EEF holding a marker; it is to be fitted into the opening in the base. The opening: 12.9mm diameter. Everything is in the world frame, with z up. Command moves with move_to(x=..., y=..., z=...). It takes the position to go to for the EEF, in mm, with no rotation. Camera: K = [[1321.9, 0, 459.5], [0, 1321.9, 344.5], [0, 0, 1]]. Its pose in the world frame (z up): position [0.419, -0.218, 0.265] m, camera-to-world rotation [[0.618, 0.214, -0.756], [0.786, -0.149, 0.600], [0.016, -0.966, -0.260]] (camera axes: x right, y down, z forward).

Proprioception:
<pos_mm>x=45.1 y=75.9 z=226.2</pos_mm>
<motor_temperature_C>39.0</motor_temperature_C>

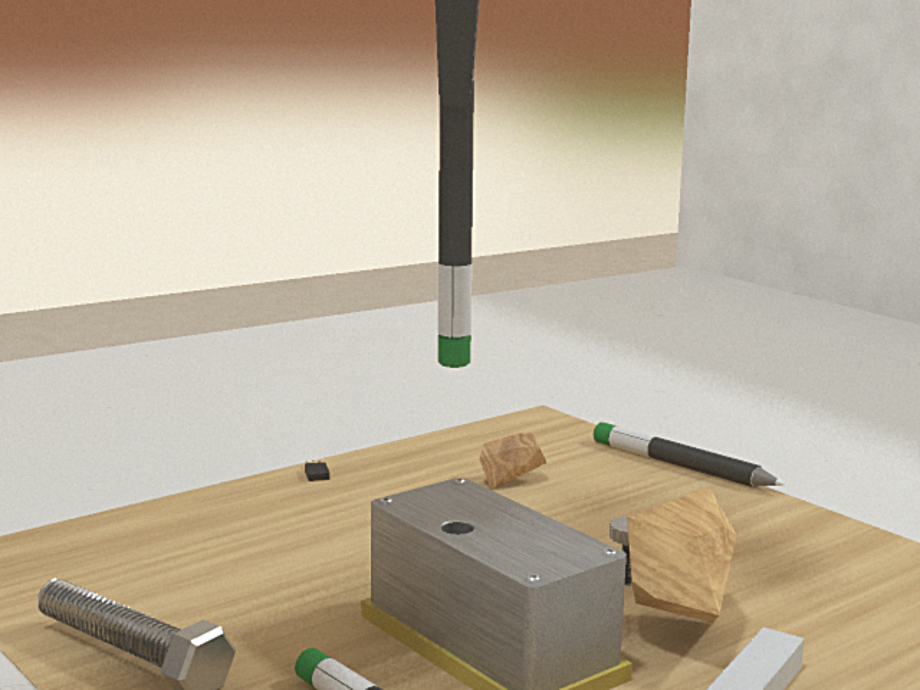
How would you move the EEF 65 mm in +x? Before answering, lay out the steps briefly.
Now at x=45.1 y=75.9 z=226.2
Move by x=65.0 y=0.0 z=0.0
x: 45.1 + 65.0 = 110.1
y: 75.9 + 0.0 = 75.9
z: 226.2 + 0.0 = 226.2
Answer: move_to(x=110.1, y=75.9, z=226.2)
